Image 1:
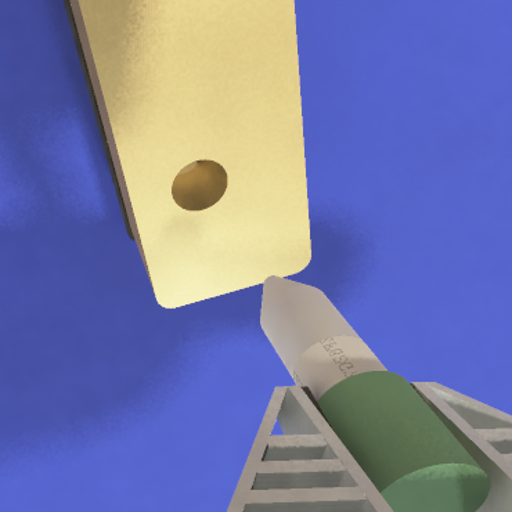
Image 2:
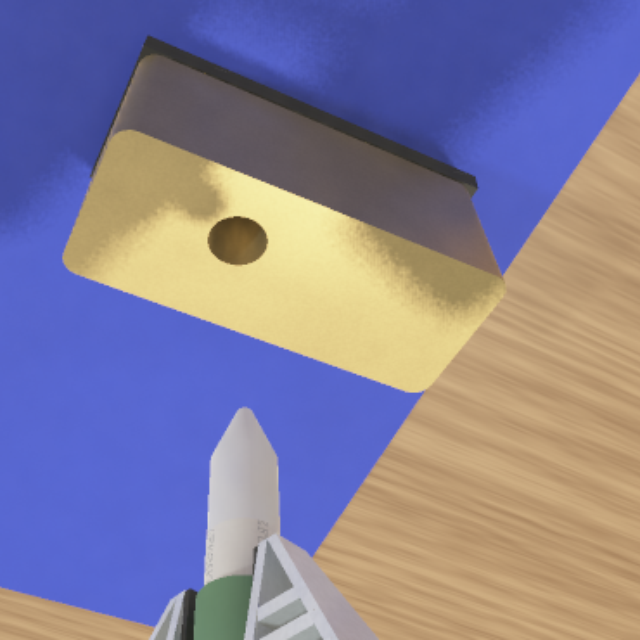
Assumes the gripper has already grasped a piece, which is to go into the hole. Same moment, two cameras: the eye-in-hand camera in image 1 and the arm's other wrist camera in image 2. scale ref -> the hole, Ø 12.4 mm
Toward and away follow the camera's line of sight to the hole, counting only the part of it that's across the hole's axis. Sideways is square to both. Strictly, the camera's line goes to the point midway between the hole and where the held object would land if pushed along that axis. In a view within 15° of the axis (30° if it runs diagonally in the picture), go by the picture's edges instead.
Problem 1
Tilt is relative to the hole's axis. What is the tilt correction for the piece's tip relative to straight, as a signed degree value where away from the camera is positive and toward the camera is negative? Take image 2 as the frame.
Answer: +2°
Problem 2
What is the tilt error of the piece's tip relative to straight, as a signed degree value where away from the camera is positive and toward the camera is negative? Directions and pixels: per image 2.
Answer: -2°
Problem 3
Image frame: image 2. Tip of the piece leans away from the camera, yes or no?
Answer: No
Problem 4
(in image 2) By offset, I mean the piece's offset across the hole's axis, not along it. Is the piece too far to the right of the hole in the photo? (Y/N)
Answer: Y
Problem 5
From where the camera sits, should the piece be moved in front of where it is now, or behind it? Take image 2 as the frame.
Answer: in front
